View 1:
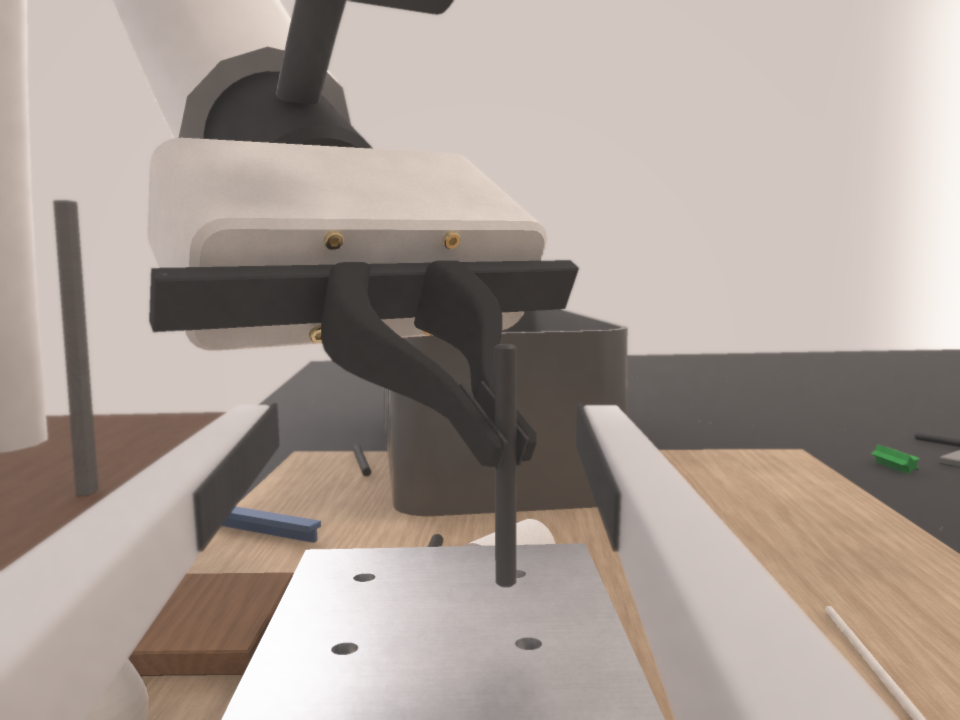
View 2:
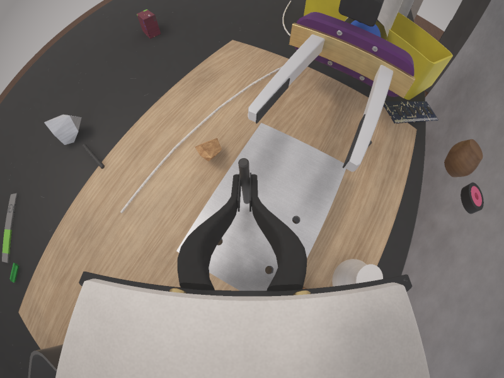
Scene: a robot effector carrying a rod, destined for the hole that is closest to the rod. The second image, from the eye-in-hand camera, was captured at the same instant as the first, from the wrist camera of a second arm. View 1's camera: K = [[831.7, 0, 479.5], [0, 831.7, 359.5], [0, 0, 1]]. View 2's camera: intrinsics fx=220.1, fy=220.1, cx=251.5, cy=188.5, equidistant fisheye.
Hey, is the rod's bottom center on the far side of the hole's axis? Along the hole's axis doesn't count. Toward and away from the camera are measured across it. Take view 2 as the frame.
no
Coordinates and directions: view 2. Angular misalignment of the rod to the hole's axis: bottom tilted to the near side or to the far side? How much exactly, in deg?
0 deg
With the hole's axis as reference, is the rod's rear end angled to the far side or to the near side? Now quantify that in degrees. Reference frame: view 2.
0 deg
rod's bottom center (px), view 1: (505, 584)
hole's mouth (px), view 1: (528, 643)
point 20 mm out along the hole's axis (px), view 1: (528, 553)
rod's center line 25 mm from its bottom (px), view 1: (505, 473)
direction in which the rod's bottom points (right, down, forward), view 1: [0.00, 0.99, 0.13]
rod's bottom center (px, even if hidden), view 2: (247, 200)
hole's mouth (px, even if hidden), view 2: (247, 193)
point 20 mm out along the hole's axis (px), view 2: (246, 182)
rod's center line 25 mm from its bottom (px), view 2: (245, 186)
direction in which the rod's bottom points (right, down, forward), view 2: [0.01, 0.36, 0.93]
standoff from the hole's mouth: 10.2 mm
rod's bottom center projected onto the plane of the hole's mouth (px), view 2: (247, 205)
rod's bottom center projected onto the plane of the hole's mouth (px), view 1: (506, 628)
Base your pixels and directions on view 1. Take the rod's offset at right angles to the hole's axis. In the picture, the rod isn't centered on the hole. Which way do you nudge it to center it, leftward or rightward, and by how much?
Rightward, 4.8 mm
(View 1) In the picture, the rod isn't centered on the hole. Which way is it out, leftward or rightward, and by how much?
Leftward, 4.8 mm
